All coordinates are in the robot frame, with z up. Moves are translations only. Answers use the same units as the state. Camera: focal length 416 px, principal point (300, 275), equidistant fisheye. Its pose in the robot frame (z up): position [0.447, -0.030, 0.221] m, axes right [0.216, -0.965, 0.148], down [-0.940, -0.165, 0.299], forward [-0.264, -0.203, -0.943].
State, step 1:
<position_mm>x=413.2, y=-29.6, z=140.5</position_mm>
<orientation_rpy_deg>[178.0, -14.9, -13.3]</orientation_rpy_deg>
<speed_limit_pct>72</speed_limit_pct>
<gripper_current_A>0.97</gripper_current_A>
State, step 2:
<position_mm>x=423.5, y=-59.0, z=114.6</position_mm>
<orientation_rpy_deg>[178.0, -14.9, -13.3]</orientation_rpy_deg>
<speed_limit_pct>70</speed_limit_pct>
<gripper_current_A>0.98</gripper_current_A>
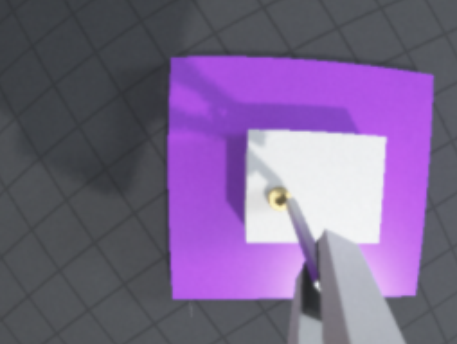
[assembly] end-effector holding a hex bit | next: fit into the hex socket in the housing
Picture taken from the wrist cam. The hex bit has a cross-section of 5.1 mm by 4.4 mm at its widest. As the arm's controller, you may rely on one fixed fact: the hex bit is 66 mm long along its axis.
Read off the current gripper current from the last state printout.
0.98 A
